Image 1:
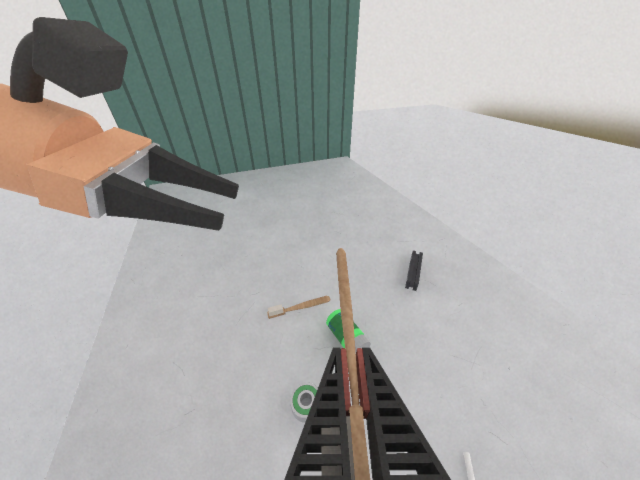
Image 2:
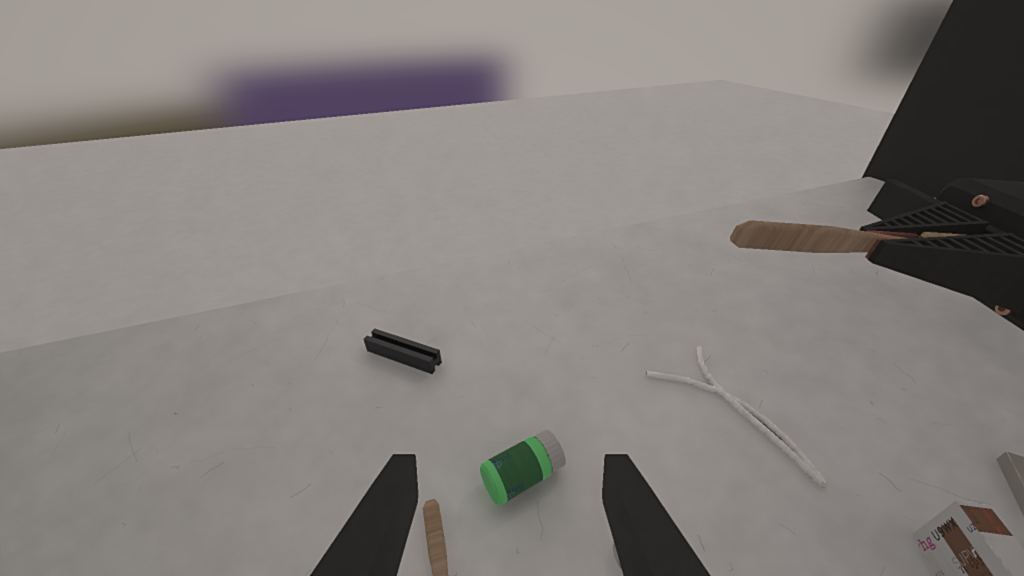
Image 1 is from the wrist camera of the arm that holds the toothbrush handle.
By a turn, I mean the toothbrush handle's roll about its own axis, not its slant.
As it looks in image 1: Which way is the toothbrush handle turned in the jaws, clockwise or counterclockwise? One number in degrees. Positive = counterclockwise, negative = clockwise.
7.9
